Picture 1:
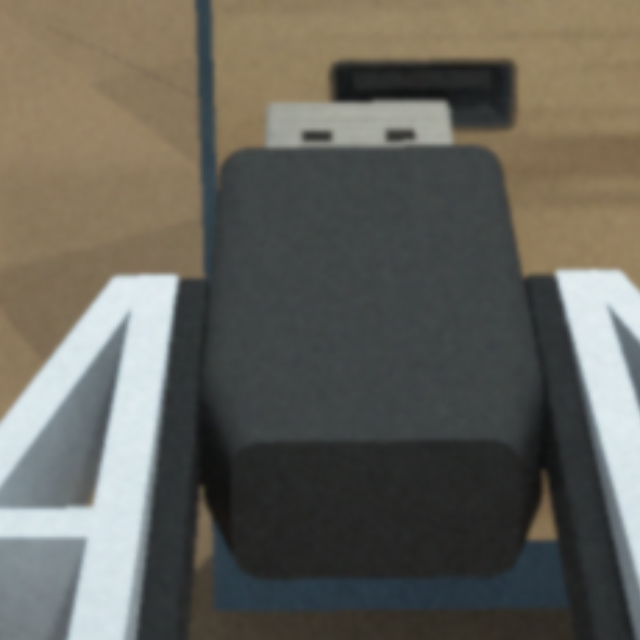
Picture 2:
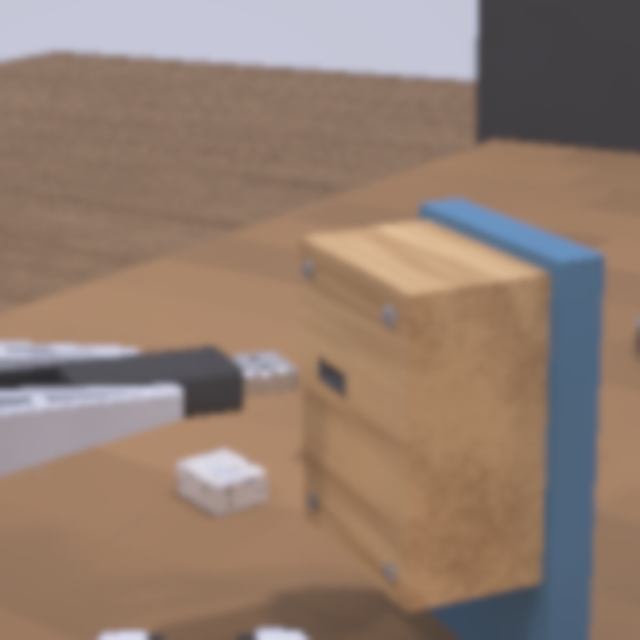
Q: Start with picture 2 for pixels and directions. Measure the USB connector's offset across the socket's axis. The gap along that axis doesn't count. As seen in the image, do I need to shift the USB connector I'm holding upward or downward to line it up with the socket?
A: downward
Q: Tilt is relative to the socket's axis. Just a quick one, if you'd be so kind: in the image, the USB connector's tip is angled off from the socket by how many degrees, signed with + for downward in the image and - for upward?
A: +2°
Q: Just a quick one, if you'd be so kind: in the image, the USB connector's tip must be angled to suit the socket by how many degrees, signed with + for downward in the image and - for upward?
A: -2°
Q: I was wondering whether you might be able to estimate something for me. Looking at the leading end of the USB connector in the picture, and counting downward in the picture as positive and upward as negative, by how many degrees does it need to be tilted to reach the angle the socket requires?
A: -2°
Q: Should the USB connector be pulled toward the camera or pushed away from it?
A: pulled
